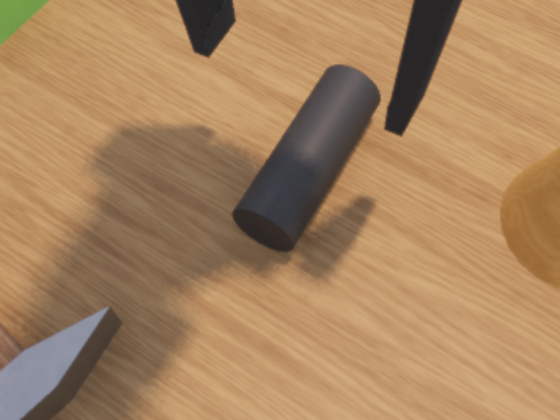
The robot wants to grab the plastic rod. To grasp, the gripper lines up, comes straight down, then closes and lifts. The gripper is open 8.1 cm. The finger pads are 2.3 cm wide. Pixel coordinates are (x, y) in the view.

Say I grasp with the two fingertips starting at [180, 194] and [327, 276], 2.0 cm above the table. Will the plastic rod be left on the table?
No.
